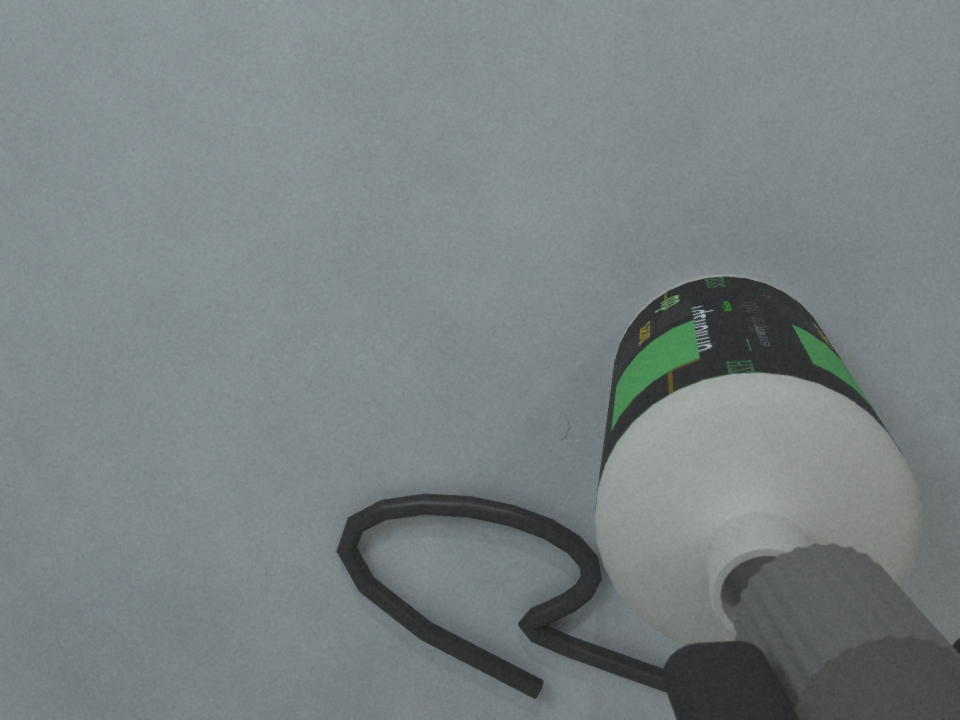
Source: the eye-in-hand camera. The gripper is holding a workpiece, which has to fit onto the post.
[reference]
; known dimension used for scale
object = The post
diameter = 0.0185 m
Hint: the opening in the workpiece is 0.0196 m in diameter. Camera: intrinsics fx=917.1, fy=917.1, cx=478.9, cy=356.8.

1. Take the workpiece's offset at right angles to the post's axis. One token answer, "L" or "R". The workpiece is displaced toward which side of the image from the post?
R
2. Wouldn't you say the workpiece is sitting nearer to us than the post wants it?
Yes
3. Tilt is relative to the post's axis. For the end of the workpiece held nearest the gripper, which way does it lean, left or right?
right
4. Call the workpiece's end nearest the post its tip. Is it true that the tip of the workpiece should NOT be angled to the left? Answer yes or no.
yes
